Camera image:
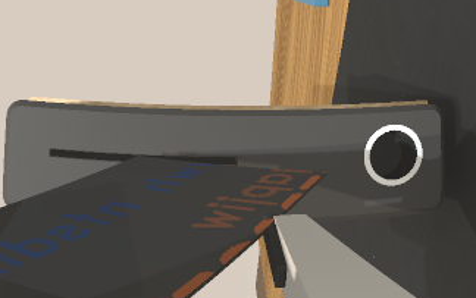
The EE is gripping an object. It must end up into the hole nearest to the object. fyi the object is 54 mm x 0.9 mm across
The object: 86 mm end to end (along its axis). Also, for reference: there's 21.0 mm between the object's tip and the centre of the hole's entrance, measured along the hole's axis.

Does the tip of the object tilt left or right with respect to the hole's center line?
Right

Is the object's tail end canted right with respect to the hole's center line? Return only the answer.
No

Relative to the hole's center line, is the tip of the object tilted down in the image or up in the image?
Up

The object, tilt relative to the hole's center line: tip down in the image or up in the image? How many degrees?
Up, 12 deg

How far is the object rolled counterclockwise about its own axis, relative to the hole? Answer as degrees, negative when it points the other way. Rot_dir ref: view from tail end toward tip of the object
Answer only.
+1

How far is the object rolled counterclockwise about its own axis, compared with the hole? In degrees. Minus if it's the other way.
+1
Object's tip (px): (225, 166)
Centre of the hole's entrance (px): (142, 158)
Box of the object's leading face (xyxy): [142, 156, 320, 174]
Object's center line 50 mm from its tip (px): (102, 234)
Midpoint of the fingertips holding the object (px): (91, 223)
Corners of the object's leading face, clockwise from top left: (142, 156), (320, 171), (320, 174), (142, 159)
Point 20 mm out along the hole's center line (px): (137, 163)
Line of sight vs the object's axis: 32 deg
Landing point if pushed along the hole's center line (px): (220, 160)
